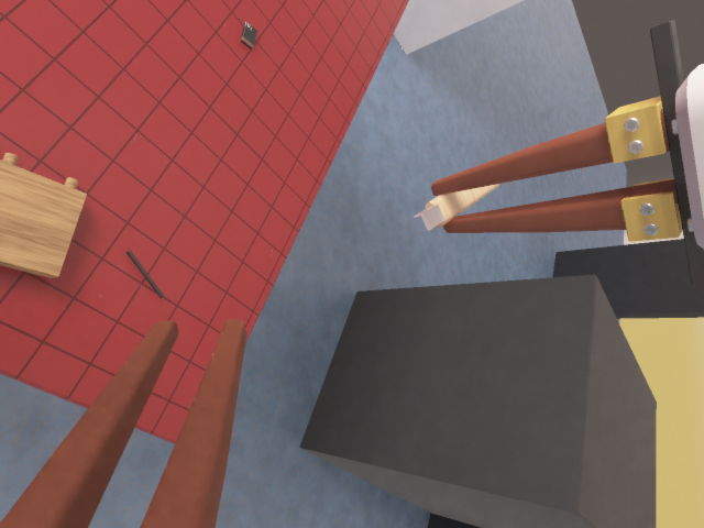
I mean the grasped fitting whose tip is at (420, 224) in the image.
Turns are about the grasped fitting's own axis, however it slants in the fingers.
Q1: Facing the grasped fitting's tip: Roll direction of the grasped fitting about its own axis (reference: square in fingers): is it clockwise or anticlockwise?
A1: Anticlockwise

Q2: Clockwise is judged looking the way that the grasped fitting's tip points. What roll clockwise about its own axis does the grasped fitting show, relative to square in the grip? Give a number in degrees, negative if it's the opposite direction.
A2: 8
